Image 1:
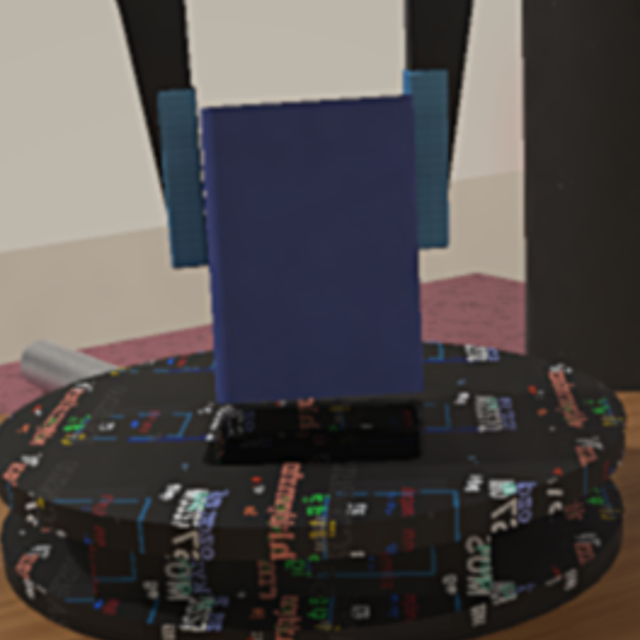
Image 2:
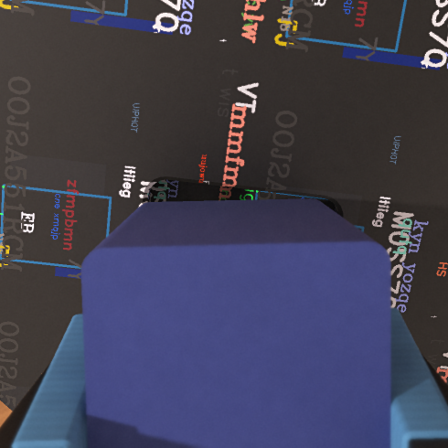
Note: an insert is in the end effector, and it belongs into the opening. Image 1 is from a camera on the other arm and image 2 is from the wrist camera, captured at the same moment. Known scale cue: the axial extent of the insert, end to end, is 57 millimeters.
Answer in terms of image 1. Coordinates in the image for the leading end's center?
(314, 390)
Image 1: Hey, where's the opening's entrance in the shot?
(317, 430)
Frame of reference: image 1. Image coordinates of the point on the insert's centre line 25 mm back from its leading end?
(308, 270)
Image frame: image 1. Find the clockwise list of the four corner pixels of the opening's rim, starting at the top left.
(228, 405), (419, 398), (421, 459), (204, 465)
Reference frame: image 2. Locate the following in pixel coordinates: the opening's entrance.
(234, 279)
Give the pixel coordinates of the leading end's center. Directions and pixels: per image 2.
(232, 294)
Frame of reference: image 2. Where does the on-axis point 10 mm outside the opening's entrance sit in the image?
(234, 298)
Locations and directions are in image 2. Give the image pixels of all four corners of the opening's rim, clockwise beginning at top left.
(149, 178), (341, 201), (311, 371), (132, 353)
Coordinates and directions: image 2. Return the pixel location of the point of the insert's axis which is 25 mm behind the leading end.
(235, 327)
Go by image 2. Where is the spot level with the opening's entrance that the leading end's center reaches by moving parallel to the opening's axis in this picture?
(232, 277)
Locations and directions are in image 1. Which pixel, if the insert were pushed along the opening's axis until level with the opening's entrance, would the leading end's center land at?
(316, 429)
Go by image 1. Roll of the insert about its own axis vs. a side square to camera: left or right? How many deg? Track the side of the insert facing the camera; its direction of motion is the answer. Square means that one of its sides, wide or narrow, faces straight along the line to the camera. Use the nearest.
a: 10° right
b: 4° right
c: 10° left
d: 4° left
b
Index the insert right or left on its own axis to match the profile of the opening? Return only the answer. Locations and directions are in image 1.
Left
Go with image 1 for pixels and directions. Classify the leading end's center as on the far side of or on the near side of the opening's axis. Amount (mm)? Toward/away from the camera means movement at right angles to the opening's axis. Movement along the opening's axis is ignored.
0.4 mm to the far side
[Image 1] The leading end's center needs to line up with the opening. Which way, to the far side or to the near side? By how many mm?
0.4 mm to the near side
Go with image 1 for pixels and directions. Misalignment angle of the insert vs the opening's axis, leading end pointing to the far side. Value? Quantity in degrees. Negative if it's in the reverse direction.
-11
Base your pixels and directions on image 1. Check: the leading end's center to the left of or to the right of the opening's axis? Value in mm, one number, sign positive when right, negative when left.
-0.4
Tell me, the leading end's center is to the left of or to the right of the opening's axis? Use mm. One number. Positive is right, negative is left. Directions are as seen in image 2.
-0.4
